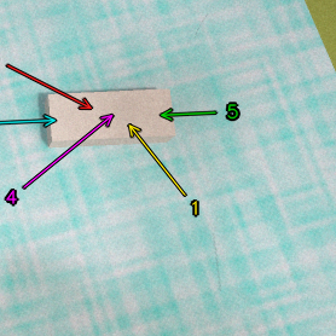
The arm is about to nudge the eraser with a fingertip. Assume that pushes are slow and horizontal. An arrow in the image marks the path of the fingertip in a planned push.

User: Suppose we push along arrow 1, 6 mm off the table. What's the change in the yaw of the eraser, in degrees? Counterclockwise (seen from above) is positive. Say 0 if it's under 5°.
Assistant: 16

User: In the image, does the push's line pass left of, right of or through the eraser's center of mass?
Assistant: Right of it

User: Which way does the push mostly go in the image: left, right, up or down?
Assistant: up

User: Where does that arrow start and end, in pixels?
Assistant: From [184, 195] to [129, 125]
